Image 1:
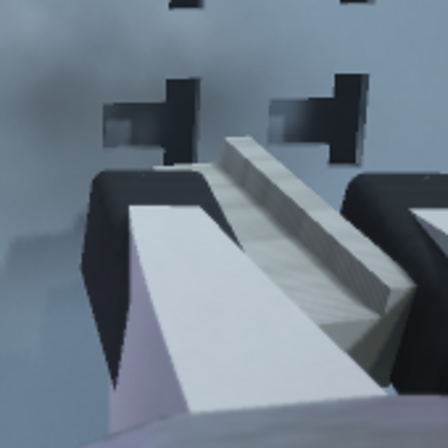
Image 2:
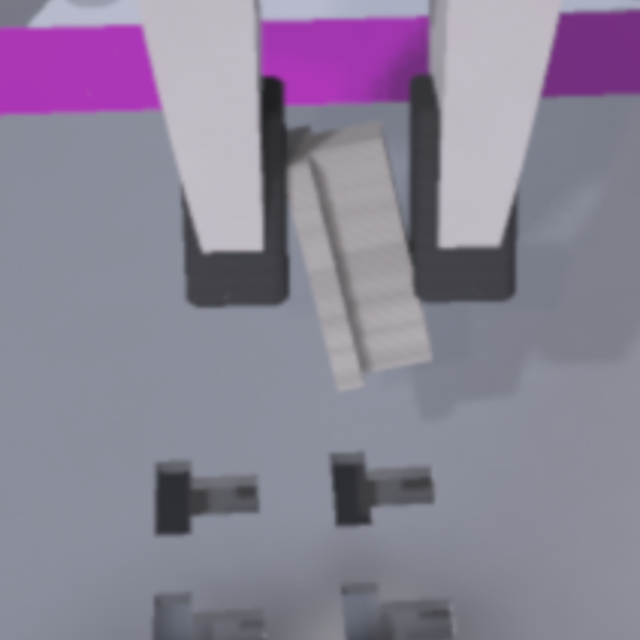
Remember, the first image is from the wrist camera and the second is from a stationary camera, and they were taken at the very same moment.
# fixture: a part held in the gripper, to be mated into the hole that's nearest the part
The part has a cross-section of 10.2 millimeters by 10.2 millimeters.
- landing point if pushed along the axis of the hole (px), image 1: [150, 141]
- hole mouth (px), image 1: [150, 126]

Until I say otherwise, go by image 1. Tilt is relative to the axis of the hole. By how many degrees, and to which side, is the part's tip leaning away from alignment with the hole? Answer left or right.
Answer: 12 degrees, left

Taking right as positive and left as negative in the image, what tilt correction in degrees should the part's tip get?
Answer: 12°
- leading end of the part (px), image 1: [194, 183]

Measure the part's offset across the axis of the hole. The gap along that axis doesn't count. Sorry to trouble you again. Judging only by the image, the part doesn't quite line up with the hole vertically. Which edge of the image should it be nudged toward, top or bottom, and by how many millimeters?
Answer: Top, 1.8 mm

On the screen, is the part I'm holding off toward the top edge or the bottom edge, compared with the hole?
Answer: bottom
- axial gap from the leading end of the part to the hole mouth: 17.5 mm
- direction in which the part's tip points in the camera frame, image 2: [0.20, 0.88, 0.43]
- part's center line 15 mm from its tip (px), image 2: [354, 233]

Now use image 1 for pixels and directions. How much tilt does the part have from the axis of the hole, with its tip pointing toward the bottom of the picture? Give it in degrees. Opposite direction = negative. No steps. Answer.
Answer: -13

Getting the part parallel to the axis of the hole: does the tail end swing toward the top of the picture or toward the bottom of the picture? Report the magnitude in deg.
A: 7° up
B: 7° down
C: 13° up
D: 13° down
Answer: C
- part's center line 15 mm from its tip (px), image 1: [274, 266]
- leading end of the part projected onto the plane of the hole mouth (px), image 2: [382, 475]
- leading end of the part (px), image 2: [384, 358]
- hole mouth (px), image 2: [383, 487]

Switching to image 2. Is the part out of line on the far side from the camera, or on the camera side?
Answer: On the far side from the camera, 1.8 mm.

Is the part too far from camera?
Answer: Yes
